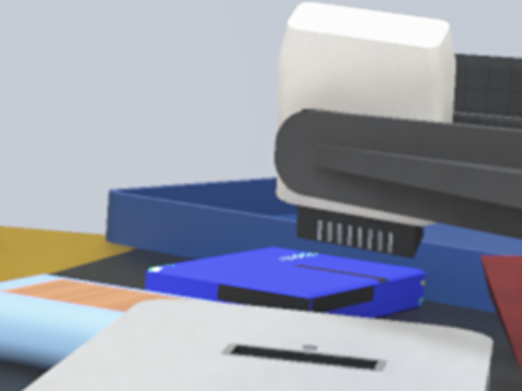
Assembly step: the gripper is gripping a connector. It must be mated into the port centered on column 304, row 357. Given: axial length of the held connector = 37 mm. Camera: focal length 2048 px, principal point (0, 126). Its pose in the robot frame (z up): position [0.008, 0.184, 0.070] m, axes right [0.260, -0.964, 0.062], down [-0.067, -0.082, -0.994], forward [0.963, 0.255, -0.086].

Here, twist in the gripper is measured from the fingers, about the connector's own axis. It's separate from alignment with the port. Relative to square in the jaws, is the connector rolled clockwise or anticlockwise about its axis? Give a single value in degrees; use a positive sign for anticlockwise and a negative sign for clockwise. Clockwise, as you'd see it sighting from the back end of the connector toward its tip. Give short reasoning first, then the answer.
Across its tip, its midline runs from (302, 227) to (418, 248)
Square in the fingers, that would run from (316, 214) to (405, 262)
So it's rolled about 28° anticlockwise
=> 28

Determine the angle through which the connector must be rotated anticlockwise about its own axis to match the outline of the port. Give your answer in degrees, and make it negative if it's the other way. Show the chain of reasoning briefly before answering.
Across its tip, its midline runs from (302, 227) to (418, 248)
Matched to the port, that would run from (300, 232) to (420, 243)
So it's rolled about 8° clockwise
=> 8

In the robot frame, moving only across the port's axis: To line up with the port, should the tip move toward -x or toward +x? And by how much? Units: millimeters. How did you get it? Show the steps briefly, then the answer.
Move to the right ≈ -6.5 mm, along [0.09, -1.00, 0.00]
Move further from the camera ≈ -47.8 mm, along [1.00, 0.09, 0.00]
x: -6.5 × 0.09 + -47.8 × 1.0 = -48.4 mm
=> -x, 48.4 mm

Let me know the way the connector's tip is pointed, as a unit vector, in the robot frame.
[0.44, 0.00, -0.90]

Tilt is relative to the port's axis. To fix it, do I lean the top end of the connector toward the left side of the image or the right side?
Right side

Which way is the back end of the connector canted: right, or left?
It's canted left.

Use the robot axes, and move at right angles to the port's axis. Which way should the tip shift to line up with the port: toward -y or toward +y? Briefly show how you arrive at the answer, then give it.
Move to the right ≈ -6.5 mm, along [0.09, -1.00, 0.00]
Move further from the camera ≈ -47.8 mm, along [1.00, 0.09, 0.00]
y: -6.5 × -1.0 + -47.8 × 0.09 = 2.2 mm
=> +y

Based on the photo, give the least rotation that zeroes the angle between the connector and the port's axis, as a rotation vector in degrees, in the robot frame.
[0, 26, 0]

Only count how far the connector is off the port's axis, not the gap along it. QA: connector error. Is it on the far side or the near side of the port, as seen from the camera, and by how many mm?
Far side, 47.8 mm

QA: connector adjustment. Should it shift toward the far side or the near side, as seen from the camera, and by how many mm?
Near side, 47.8 mm

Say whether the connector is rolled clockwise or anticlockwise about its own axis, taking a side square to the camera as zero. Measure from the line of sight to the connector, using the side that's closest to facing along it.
clockwise

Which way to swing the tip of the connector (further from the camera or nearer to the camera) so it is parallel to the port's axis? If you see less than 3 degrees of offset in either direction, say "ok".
nearer

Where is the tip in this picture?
(360, 237)

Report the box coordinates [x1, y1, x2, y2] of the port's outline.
[228, 345, 378, 370]

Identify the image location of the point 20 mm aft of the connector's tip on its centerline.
(364, 124)

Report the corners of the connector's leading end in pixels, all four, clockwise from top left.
(308, 216), (423, 237), (413, 259), (296, 238)

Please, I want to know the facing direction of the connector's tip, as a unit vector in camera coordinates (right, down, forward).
[0.06, 0.86, 0.50]

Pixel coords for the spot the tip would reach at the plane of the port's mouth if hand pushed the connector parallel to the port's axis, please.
(354, 303)

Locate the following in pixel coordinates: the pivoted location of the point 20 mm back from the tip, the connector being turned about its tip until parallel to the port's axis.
(370, 107)
